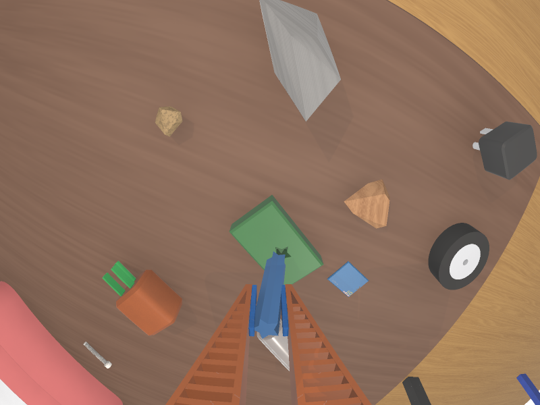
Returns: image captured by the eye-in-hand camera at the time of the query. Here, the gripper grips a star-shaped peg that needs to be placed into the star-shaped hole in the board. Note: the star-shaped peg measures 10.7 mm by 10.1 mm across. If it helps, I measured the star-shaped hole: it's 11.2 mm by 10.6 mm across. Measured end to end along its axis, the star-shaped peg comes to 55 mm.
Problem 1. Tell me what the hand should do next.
Tilt the star-shaped peg's back end 5 degrees to the right, pivoting on its tip. Turn it 16 degrees anticlockwise, as seen from its back end. Move the star-shaped peg 3 mm to the right and 4 mm away from the viewer. Then slide it straight in.
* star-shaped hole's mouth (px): x=281, y=254
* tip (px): x=277, y=259
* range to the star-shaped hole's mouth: 16.4 cm
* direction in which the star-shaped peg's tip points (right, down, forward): [0.10, -0.26, 0.96]
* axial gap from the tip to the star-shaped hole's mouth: 12 mm
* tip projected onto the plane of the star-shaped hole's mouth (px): x=276, y=249
